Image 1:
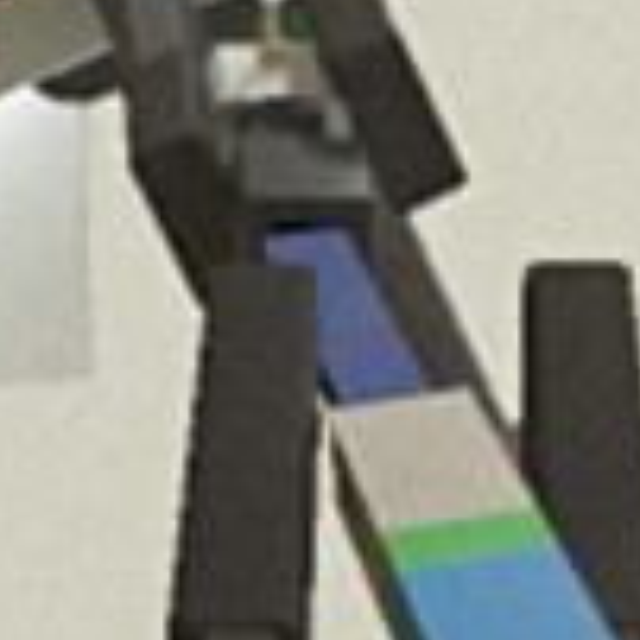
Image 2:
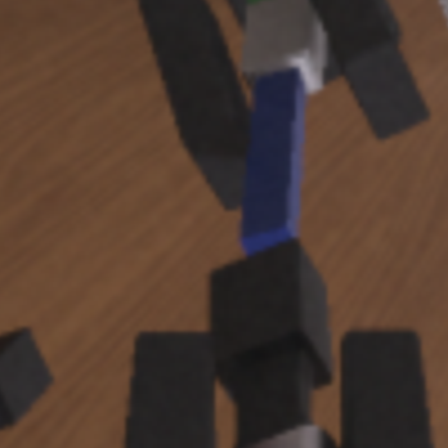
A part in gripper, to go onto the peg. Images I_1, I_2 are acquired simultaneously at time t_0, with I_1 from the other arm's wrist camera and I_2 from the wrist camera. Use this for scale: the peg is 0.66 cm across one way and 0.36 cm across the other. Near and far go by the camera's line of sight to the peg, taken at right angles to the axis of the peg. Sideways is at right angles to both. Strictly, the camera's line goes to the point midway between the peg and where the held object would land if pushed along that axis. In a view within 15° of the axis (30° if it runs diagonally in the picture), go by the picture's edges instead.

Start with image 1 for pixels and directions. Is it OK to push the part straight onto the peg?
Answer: No. Tilt the part's back end 4° left, pivoting on its leading end. Twist it 5° clockwise, as seen from its back end. Move the part 0.7 mm left and 4.5 mm towards the camera. Then guide it straight on.

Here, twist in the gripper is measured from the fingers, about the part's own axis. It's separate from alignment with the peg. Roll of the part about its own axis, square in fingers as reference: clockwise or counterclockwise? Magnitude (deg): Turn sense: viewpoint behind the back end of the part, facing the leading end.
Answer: 26° counterclockwise
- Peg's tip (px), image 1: [306, 254]
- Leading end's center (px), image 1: [310, 243]
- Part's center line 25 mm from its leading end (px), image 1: [286, 152]
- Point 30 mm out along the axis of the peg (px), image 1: [251, 142]
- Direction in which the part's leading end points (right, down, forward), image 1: [0.14, 0.23, -0.96]
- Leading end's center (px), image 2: [268, 278]
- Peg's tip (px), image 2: [267, 243]
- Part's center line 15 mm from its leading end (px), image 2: [271, 361]
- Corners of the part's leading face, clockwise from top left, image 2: [207, 270], [296, 234], [328, 286], [240, 321]
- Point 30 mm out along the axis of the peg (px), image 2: [254, 411]
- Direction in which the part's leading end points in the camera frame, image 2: [-0.03, -0.53, 0.85]
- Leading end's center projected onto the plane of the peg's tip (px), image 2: [273, 216]
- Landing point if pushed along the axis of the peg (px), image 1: [335, 294]
